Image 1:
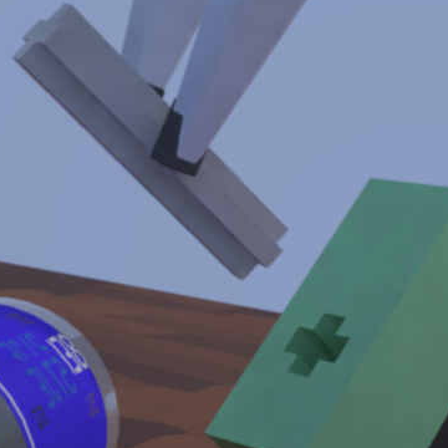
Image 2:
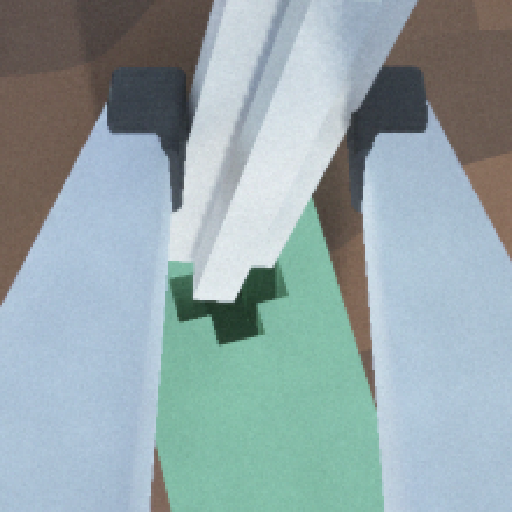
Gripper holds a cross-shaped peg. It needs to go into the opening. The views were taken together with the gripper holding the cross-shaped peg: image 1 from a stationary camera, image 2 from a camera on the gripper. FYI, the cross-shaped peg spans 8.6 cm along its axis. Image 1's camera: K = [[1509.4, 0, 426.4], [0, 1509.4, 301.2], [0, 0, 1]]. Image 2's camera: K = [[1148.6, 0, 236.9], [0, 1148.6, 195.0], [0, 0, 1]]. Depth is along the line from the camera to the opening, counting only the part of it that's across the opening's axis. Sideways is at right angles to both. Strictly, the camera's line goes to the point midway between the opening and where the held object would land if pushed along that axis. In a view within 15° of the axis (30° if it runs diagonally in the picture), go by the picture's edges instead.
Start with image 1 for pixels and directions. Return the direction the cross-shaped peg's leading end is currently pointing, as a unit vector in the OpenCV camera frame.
[0.59, 0.63, 0.51]

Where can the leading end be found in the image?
(261, 252)

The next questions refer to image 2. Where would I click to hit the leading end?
(214, 244)

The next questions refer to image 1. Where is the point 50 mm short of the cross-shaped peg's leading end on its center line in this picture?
(139, 129)

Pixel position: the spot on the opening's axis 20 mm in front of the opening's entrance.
(280, 304)

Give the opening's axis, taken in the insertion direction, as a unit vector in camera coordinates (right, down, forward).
[0.47, 0.60, 0.65]

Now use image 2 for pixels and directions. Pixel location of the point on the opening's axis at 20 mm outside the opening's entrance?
(224, 251)

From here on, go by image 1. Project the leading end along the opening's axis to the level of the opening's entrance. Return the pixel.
(330, 332)

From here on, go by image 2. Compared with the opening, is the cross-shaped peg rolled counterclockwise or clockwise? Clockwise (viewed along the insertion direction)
clockwise

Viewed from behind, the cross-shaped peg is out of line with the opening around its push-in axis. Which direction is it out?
Clockwise

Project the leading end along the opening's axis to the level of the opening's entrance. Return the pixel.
(222, 314)

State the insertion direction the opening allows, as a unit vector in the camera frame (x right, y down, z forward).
[0.02, 0.39, 0.92]

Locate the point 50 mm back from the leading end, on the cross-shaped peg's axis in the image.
(273, 96)

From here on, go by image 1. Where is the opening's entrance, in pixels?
(316, 344)

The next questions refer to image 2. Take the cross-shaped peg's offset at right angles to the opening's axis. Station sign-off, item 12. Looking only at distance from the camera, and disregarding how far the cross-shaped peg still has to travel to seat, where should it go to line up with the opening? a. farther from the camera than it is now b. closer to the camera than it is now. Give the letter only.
a

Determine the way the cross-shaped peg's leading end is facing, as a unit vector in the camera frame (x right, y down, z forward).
[-0.16, 0.41, 0.90]

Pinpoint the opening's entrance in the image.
(228, 287)

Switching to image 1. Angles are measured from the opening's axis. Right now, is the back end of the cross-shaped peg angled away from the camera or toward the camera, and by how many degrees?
Away from the camera, 10 degrees

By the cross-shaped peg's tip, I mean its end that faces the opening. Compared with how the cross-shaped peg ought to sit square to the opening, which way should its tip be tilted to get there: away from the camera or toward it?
Away from the camera

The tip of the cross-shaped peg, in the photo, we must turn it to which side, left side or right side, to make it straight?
left

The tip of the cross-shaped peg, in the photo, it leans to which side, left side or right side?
right

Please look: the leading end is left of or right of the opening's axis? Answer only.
right

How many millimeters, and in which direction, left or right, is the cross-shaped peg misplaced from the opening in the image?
5.5 mm, right
